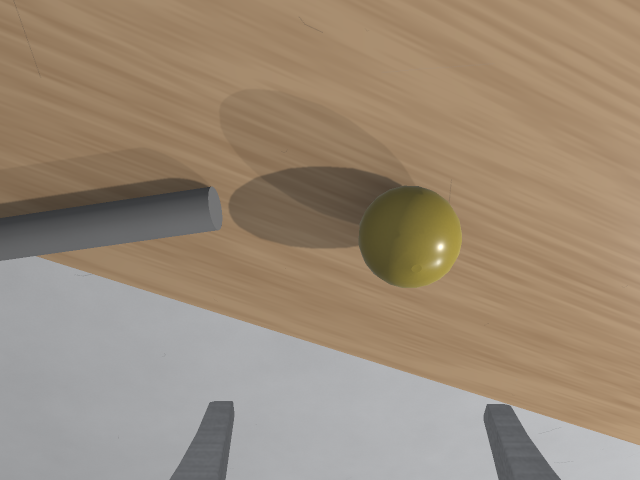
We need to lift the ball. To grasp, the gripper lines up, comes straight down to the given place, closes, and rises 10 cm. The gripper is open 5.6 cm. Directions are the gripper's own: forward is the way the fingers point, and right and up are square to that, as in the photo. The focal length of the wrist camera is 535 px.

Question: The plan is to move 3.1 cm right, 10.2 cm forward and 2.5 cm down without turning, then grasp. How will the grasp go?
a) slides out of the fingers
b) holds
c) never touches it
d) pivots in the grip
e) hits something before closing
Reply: b

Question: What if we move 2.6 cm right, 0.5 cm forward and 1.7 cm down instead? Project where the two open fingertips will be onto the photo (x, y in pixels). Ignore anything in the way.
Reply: (346, 436) and (570, 438)
